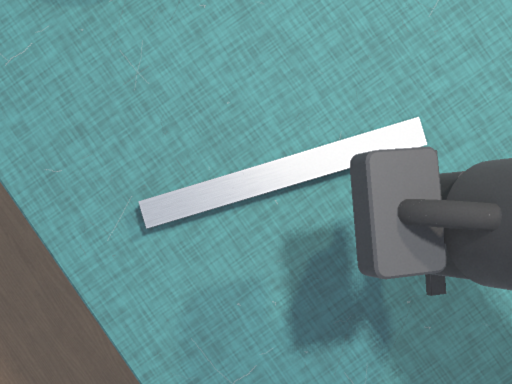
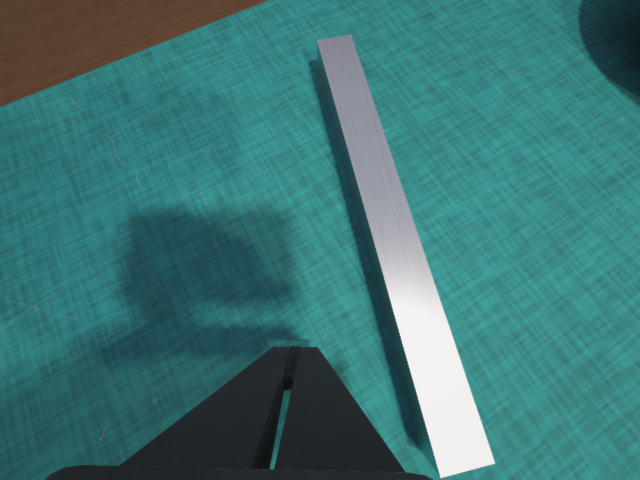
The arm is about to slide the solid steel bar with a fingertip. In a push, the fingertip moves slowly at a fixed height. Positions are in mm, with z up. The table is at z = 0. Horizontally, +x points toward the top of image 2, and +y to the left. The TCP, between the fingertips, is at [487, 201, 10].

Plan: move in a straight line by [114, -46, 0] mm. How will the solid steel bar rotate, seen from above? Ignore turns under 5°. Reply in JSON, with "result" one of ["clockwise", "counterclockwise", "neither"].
{"result": "clockwise"}
